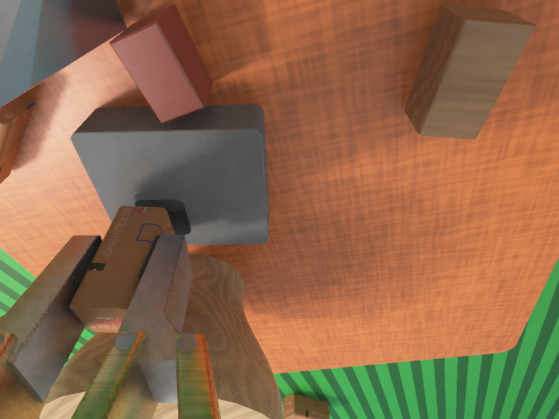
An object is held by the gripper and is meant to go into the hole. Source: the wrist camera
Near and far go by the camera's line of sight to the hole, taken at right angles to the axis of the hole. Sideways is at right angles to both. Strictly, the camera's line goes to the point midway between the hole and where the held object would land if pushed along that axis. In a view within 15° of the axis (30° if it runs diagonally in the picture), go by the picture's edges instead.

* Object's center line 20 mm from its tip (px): (131, 263)

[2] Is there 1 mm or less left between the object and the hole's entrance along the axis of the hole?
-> No
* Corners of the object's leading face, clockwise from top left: (118, 205), (165, 207), (175, 237), (133, 235)

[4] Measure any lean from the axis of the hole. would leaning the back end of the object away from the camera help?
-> no

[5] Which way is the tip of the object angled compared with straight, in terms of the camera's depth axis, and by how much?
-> Toward the camera, 5°
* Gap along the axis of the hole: 4.5 mm
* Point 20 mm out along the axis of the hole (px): (150, 254)
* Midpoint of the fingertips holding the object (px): (135, 256)
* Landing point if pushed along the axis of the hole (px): (151, 214)

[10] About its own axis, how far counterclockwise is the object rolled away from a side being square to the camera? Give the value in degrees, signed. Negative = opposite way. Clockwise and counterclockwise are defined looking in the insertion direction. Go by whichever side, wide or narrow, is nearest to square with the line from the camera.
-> 29
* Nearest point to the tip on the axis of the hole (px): (161, 225)
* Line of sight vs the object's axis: 53°
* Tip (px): (148, 222)
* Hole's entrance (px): (164, 218)
